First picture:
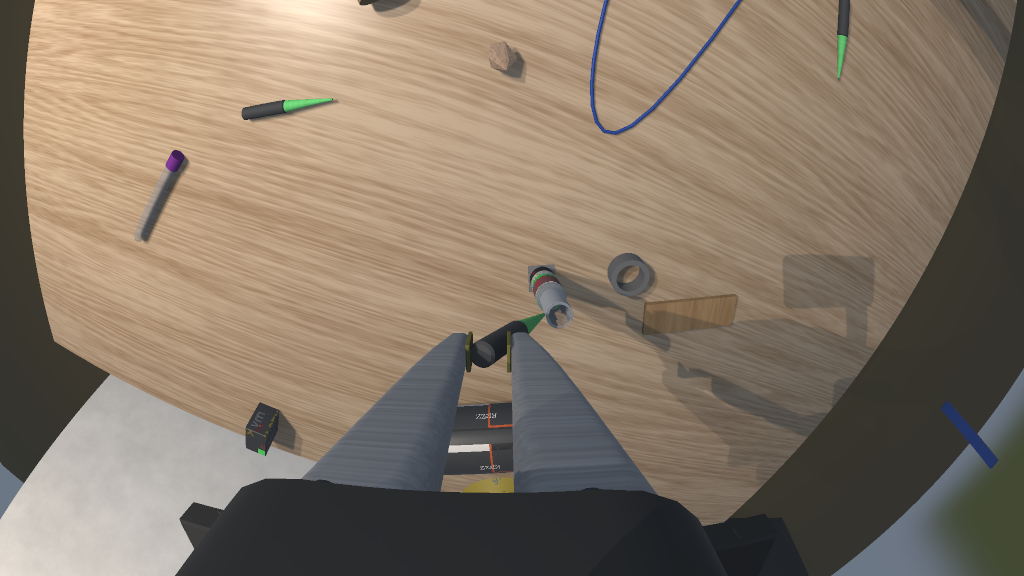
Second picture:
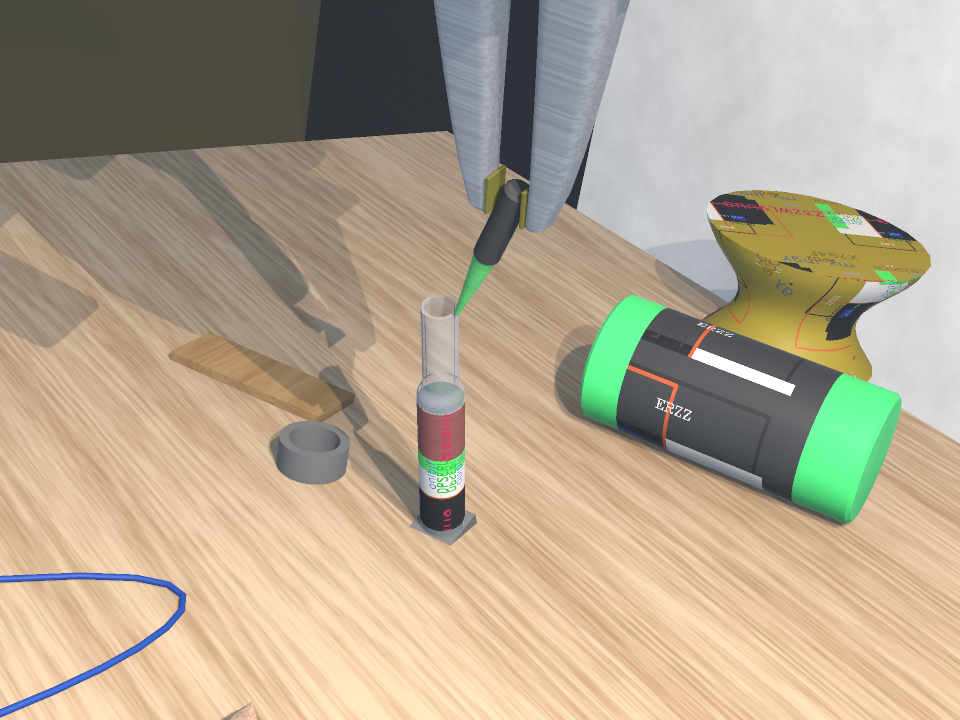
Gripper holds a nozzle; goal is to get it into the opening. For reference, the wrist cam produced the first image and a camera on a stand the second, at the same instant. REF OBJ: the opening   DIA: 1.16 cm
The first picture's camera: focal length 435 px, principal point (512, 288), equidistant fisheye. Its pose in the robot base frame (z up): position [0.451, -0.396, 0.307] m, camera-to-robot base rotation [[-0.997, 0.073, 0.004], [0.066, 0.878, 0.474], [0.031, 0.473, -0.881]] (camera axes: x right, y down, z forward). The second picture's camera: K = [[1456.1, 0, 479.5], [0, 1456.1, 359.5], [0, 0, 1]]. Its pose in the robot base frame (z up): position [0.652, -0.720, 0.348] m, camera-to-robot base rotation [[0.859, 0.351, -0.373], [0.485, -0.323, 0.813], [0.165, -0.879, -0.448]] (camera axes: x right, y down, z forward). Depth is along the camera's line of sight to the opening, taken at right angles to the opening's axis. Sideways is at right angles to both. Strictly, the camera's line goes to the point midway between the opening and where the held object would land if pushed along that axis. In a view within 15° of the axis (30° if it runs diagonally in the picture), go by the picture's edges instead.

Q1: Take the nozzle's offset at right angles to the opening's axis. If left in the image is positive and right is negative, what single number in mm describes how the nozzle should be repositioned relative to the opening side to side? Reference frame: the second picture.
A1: +6.4 mm
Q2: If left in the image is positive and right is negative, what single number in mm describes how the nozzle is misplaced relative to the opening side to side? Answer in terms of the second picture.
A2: -6.4 mm
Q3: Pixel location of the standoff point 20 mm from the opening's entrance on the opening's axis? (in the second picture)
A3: (438, 265)
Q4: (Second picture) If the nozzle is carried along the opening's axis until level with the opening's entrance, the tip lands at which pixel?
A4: (456, 316)
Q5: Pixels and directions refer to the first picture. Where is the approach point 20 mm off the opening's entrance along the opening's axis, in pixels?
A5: (564, 325)
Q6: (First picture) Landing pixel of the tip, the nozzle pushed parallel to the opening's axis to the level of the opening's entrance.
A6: (543, 313)
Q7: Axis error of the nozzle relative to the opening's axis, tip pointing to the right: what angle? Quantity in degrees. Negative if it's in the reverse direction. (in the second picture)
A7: -16
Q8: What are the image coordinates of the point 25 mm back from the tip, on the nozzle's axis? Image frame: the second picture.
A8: (476, 275)
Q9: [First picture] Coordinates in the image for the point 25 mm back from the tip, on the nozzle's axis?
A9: (527, 325)
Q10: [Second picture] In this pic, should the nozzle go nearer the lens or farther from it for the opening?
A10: Farther
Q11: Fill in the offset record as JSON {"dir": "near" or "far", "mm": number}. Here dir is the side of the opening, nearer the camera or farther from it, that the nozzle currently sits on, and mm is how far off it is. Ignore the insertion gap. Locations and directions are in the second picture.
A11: {"dir": "near", "mm": 5.7}
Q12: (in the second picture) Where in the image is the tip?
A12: (456, 313)
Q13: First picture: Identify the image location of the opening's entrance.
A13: (559, 315)
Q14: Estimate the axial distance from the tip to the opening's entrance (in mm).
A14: 1.6
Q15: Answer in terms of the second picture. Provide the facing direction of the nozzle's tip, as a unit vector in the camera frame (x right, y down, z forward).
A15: [-0.29, 0.52, 0.80]
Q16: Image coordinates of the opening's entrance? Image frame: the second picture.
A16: (439, 307)
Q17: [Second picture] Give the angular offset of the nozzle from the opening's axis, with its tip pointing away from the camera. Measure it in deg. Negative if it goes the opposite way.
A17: +15
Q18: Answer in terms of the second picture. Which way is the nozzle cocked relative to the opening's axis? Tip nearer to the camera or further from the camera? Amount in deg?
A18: 15° further
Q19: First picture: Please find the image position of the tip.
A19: (543, 314)
